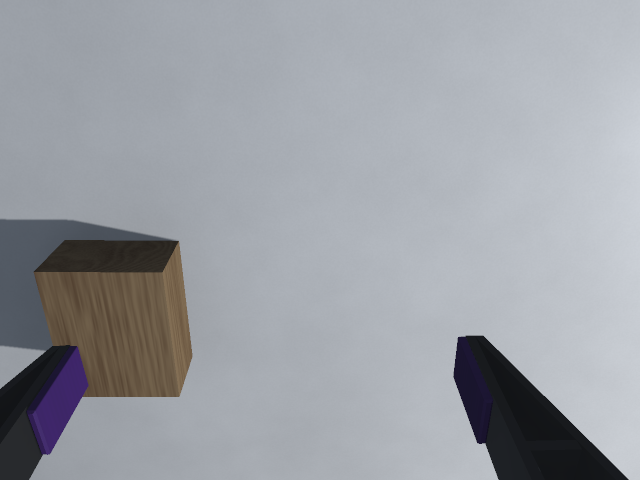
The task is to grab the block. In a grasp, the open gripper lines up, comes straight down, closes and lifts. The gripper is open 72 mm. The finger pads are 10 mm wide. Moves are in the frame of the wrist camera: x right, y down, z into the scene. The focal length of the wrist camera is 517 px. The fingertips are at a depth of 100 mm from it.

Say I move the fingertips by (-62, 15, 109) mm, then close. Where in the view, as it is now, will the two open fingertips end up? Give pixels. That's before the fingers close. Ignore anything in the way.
(55, 336) and (233, 332)

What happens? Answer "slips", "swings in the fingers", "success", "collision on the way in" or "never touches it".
success
